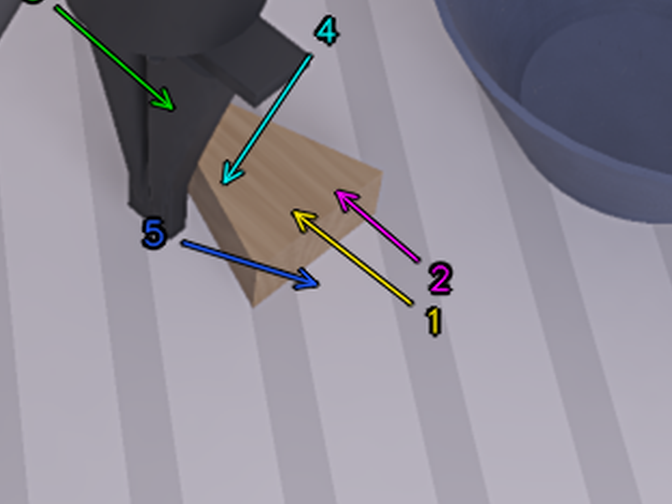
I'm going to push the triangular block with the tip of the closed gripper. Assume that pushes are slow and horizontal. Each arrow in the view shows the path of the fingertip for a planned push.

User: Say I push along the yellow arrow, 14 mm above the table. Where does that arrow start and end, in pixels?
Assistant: From (410, 303) to (295, 213)

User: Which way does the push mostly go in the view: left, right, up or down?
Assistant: left

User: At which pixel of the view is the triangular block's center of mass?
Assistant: (256, 186)

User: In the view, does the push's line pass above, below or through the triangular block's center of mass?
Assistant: Through it

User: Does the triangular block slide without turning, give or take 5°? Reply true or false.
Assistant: true
